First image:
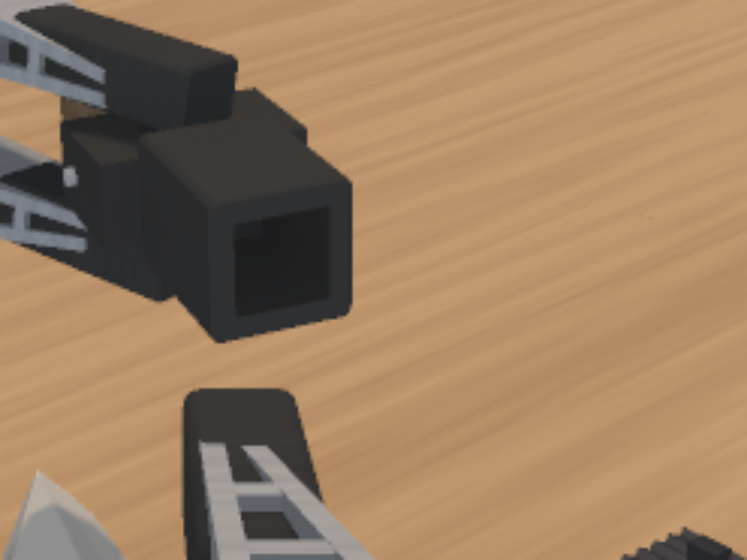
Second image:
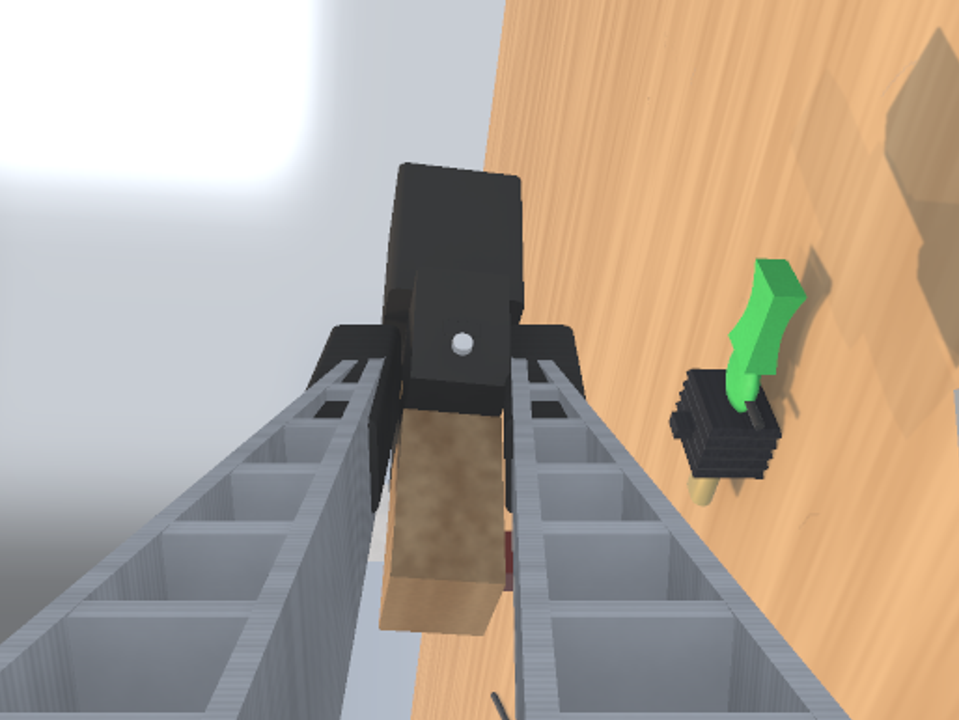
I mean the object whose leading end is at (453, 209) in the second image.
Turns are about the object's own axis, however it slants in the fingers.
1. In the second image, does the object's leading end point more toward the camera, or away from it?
away
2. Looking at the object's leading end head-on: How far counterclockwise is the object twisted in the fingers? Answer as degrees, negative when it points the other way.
10
